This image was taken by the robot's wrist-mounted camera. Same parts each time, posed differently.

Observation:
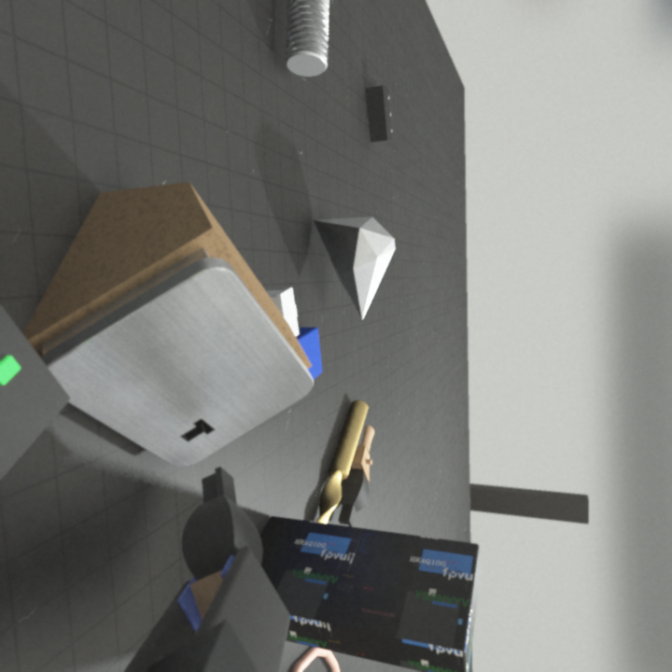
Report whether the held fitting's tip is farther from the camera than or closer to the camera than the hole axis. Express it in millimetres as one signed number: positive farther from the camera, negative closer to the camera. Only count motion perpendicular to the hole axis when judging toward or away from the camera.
8.7

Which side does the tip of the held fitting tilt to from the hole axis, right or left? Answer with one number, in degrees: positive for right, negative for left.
10.6

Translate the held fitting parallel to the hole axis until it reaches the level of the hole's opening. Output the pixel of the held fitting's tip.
[204, 444]

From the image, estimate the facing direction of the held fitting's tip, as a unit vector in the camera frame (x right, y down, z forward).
[-0.25, -0.68, 0.69]

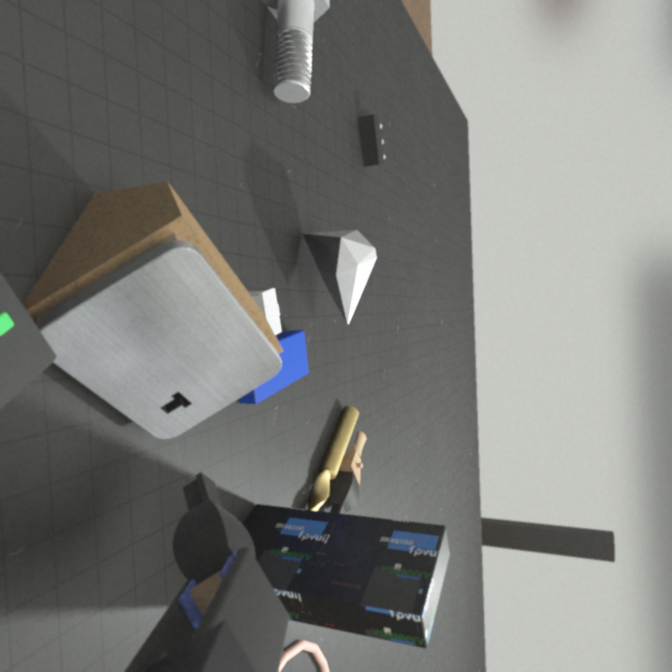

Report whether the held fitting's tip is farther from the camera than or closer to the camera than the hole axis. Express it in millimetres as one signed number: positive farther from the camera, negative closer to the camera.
0.0

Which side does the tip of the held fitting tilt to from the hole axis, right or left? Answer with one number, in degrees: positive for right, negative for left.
0.0

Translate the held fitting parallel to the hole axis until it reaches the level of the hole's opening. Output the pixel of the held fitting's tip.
[174, 404]

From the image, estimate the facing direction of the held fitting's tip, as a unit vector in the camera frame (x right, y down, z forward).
[-0.40, -0.63, 0.66]

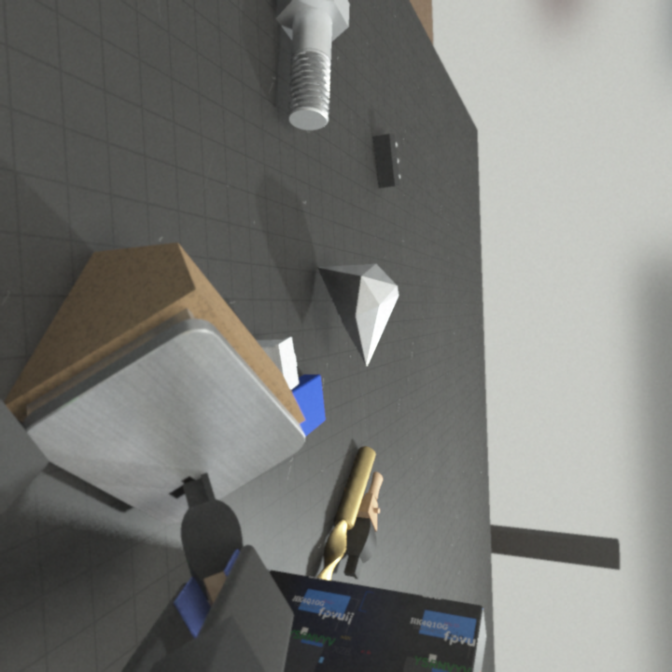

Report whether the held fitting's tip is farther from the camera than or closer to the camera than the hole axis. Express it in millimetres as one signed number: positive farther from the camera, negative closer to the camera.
-1.2

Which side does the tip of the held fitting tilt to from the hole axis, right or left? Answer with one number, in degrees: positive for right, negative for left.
0.0

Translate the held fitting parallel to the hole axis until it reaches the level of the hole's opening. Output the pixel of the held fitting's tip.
[196, 482]

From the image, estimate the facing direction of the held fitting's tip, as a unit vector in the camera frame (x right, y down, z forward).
[-0.40, -0.63, 0.66]

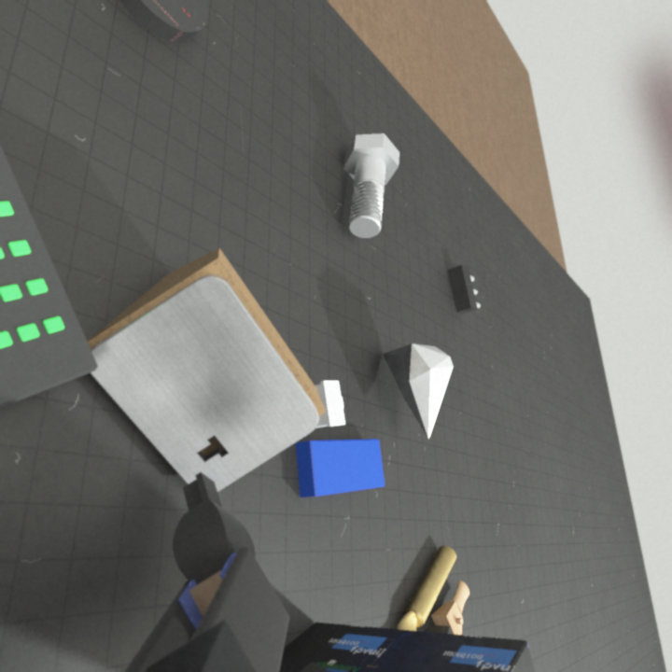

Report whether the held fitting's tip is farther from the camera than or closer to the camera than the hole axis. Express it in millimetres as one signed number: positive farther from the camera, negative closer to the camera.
-3.8

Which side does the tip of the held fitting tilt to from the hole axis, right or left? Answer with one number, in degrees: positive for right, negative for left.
-16.7

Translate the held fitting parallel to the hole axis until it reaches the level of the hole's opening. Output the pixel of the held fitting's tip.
[200, 441]

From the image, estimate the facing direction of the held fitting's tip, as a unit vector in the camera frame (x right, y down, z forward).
[-0.40, -0.63, 0.66]

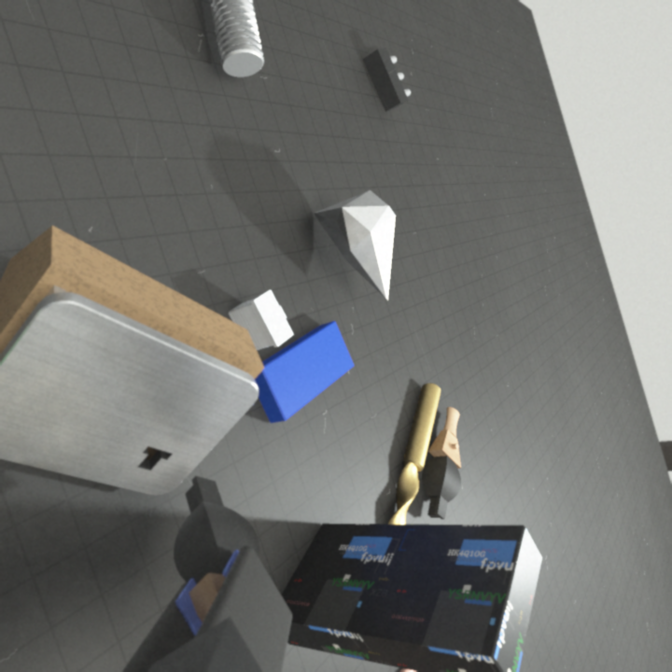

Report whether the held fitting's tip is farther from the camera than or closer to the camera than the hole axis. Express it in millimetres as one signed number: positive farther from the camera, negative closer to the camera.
4.7

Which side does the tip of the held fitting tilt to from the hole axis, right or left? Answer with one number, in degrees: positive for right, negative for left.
-3.2

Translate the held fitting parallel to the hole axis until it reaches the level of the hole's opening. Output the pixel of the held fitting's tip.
[191, 459]

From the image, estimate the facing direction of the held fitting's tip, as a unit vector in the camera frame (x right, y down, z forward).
[-0.42, -0.58, 0.70]

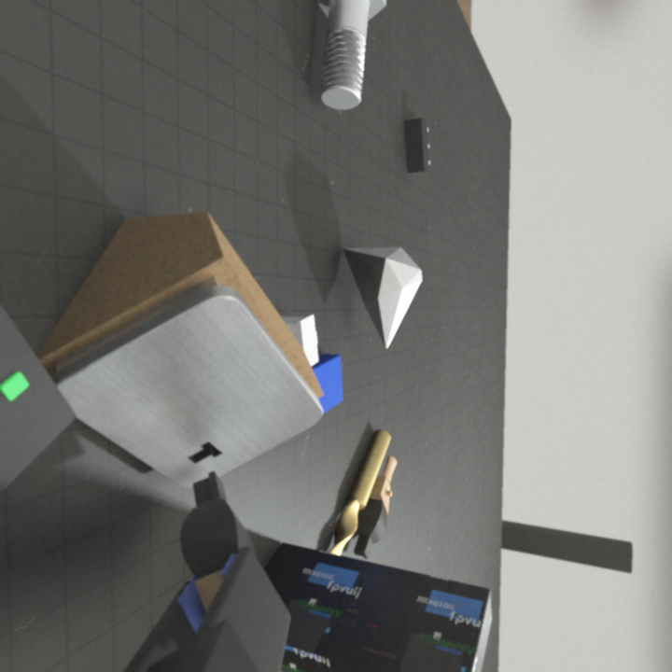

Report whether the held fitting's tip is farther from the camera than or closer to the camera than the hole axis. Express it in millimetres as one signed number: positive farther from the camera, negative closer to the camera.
3.9

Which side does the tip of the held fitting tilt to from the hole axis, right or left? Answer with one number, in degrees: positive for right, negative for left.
1.3

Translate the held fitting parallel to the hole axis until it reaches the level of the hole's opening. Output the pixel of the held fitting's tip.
[202, 461]

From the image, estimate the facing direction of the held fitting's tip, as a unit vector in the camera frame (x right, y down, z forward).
[-0.32, -0.63, 0.71]

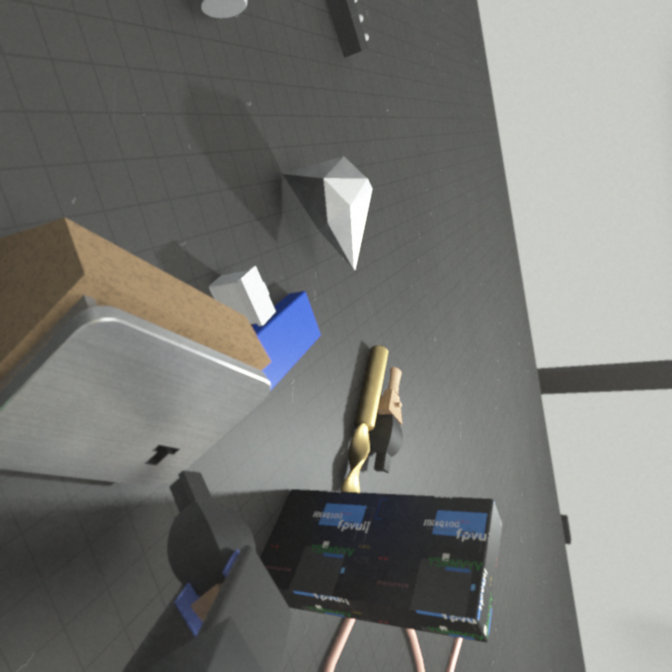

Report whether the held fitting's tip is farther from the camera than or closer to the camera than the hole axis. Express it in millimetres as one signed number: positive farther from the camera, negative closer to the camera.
-1.6

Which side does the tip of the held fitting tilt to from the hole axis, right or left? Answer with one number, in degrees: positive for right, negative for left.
-2.0

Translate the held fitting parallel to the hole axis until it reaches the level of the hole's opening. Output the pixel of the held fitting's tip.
[170, 448]

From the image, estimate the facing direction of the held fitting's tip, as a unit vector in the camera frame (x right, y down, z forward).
[-0.50, -0.71, 0.50]

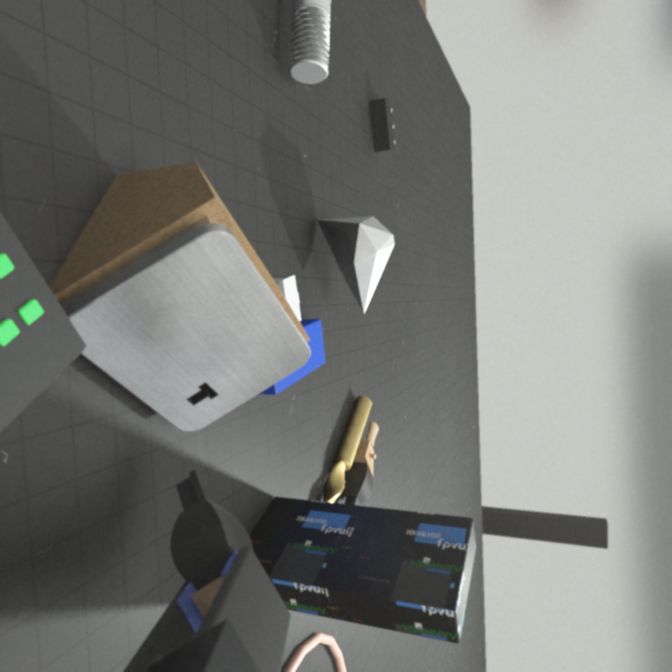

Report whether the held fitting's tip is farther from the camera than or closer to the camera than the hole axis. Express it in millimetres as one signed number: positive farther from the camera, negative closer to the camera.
3.5

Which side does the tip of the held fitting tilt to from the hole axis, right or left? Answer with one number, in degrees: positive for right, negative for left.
-2.0

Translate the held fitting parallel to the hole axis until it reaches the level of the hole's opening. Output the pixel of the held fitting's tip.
[170, 412]

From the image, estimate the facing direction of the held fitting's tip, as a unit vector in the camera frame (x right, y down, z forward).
[-0.44, -0.68, 0.58]
